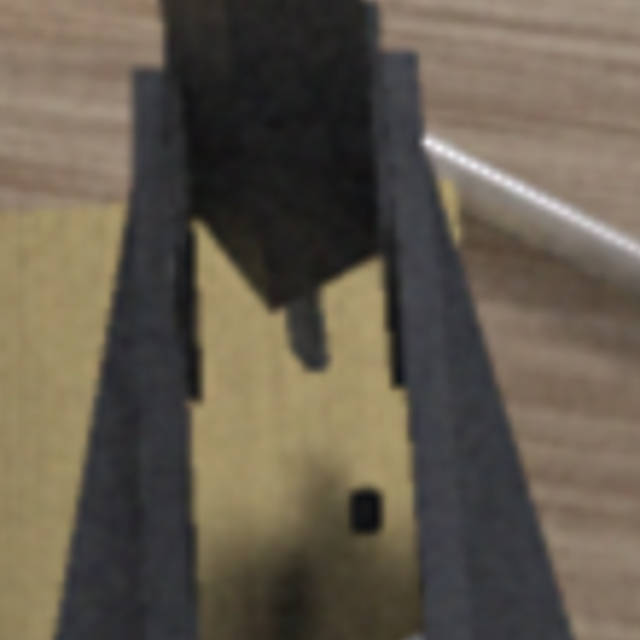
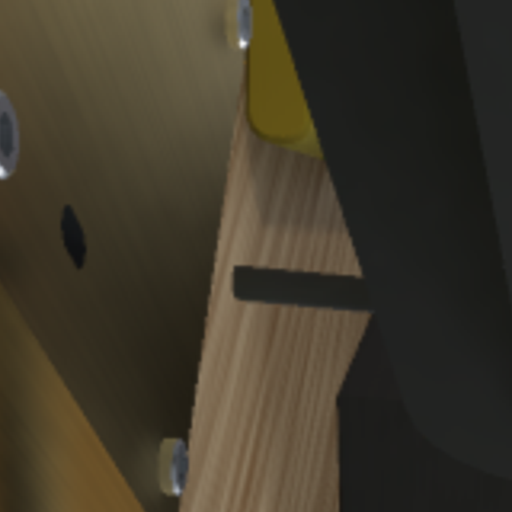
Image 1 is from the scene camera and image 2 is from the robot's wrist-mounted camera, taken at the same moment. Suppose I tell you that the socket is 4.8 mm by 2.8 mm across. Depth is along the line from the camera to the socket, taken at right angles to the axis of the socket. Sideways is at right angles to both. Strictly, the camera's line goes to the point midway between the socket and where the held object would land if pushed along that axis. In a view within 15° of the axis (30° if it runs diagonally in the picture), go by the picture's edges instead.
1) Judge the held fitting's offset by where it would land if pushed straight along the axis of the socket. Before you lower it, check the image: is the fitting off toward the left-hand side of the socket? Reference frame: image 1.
Yes

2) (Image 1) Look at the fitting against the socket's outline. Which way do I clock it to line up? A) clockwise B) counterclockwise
A

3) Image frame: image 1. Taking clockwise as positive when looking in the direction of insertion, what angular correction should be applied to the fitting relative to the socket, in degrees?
28°

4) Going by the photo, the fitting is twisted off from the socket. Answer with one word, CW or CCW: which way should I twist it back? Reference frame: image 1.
CW

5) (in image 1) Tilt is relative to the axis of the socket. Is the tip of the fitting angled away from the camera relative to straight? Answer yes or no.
no

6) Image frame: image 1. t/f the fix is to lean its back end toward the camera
true

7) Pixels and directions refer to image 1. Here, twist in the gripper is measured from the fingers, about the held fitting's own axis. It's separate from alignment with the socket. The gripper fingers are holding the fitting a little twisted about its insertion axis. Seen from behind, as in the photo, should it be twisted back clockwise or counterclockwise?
Clockwise

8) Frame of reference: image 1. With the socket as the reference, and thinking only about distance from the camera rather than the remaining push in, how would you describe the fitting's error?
Further from the camera than the target

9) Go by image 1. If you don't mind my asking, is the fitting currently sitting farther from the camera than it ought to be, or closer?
farther
